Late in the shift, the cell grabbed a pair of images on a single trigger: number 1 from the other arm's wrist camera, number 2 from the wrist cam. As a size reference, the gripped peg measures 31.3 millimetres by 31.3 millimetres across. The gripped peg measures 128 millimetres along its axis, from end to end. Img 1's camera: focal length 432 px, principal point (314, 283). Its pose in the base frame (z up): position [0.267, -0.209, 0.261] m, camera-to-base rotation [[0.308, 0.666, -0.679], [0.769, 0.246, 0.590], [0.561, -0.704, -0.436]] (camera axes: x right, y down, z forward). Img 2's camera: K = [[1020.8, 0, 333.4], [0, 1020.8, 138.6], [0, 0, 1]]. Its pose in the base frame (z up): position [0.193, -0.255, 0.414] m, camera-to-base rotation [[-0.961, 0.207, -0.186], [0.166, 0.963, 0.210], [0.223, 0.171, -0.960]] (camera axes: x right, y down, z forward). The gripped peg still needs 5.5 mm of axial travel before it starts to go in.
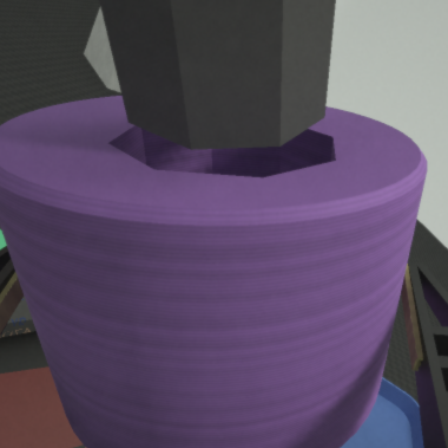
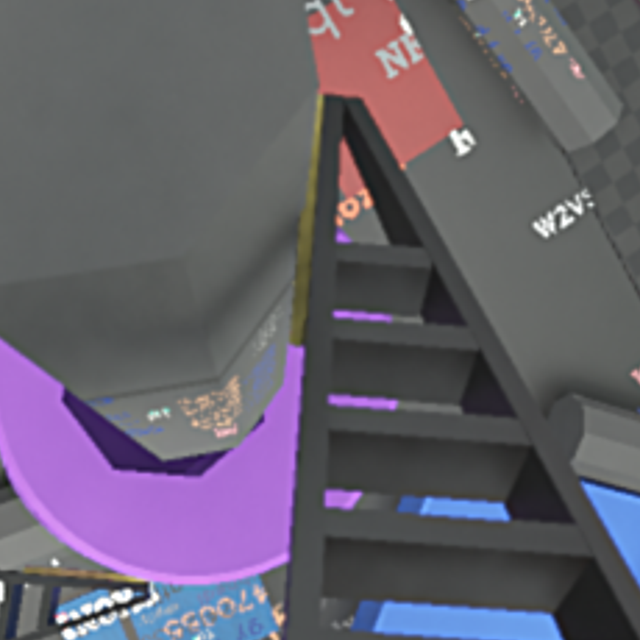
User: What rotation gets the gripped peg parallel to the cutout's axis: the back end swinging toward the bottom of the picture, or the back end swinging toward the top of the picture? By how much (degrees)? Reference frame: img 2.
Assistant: 0.7 degrees down
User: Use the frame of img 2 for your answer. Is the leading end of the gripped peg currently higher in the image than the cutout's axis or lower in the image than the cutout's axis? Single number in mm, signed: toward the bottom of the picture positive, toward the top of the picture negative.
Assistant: -1
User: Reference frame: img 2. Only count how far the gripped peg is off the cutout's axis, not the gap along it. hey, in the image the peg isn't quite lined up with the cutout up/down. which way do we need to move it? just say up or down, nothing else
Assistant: down
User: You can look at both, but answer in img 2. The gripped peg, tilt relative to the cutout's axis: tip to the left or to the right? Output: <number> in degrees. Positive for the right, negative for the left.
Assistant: 12.6
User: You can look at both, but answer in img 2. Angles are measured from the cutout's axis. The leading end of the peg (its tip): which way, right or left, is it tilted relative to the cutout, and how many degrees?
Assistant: Right, 12.6°
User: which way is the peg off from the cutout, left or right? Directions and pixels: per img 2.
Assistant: right
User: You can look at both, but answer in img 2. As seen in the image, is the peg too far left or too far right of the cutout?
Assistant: Too far right
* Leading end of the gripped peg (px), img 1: (227, 102)
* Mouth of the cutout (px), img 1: (230, 139)
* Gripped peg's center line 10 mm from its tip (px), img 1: (223, 38)
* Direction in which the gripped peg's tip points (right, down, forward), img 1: [-0.08, 0.70, 0.71]
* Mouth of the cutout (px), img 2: (170, 369)
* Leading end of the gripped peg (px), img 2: (190, 362)
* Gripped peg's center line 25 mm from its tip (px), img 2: (178, 336)
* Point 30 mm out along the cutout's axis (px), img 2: (196, 343)
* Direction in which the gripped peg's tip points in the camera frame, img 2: [-0.06, 0.36, 0.93]
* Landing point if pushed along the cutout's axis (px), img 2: (185, 366)
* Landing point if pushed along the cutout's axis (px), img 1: (228, 135)
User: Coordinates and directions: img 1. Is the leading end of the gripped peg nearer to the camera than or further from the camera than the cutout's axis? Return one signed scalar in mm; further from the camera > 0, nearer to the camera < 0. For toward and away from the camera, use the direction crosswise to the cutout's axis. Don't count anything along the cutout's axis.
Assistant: 3
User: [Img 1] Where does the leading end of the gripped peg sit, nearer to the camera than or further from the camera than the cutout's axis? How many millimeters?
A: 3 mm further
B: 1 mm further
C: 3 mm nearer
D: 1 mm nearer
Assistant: A
